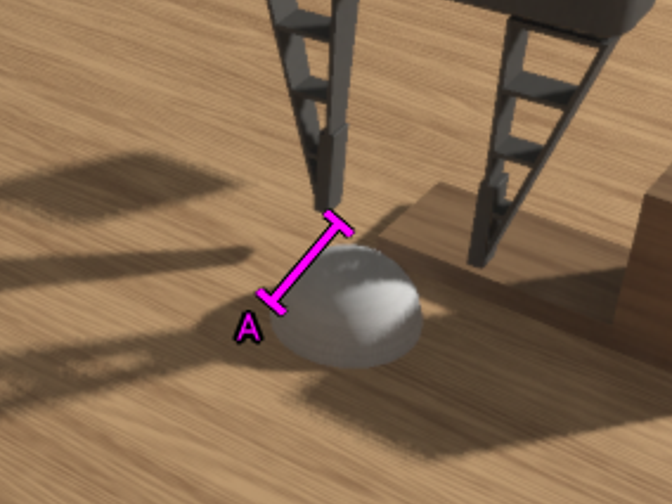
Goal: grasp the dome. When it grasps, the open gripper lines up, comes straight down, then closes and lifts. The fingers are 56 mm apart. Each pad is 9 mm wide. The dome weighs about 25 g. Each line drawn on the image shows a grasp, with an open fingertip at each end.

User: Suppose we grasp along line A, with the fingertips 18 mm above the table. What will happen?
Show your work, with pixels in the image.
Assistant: Open fingertips: (271, 302) and (338, 223)
Way in: clear.
The fingers overlap it by 6 mm from their tips.
They meet a corner or a slope.
That's too steep for friction to hold.
Answer: It slips out as the fingers close.
